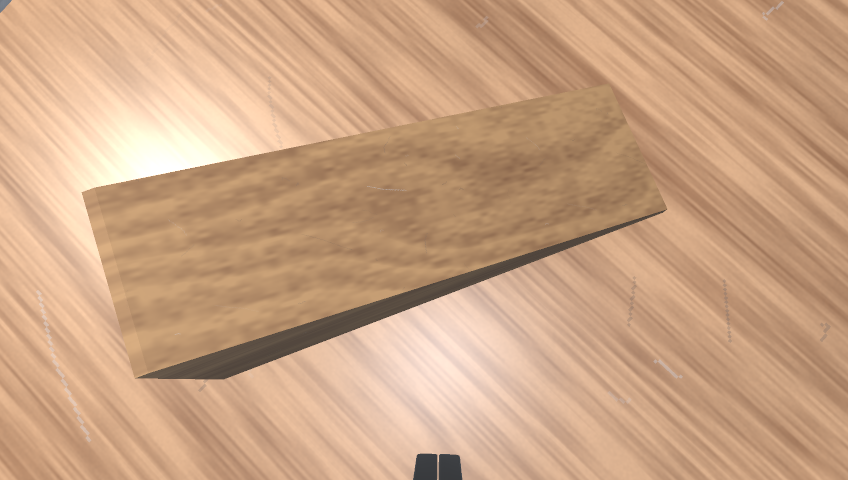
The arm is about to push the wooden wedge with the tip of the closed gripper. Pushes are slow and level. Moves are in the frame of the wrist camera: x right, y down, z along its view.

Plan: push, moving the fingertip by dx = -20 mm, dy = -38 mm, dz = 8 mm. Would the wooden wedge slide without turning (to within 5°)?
No

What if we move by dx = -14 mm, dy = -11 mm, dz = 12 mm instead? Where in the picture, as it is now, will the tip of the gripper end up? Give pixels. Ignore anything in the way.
[360, 390]

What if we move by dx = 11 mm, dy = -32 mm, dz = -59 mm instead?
[578, 326]
